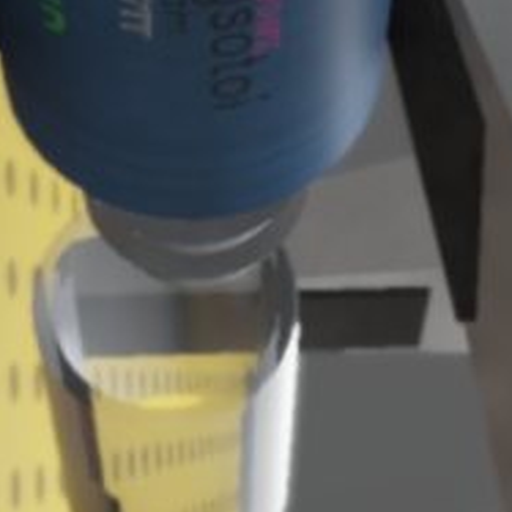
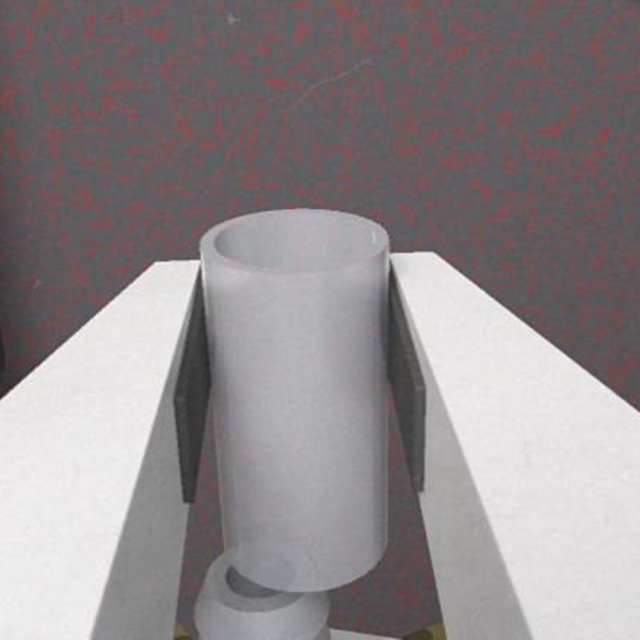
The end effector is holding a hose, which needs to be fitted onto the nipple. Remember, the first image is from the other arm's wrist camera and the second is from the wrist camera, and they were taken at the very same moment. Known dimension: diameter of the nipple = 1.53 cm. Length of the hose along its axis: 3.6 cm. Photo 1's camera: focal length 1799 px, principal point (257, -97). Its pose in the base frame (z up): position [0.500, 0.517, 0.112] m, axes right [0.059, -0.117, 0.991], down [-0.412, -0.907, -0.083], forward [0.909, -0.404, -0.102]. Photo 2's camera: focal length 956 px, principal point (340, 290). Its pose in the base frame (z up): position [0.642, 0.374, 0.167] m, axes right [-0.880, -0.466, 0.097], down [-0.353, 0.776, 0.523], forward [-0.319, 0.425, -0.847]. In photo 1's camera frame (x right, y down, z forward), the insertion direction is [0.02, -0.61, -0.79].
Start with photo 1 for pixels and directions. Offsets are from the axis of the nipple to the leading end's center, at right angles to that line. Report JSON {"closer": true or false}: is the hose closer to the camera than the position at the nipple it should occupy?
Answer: {"closer": true}
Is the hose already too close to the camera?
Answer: Yes
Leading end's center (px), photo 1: (165, 297)
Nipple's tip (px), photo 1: (195, 207)
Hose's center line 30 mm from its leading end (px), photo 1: (174, 459)
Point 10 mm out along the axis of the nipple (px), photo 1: (197, 273)
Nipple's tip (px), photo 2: (260, 574)
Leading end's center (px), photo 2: (305, 538)
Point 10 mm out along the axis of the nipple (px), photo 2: (255, 499)
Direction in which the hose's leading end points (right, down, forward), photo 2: [0.02, 0.92, 0.39]
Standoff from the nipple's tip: 3 mm
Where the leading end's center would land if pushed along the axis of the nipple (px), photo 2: (306, 559)
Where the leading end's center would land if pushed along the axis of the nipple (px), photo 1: (164, 278)
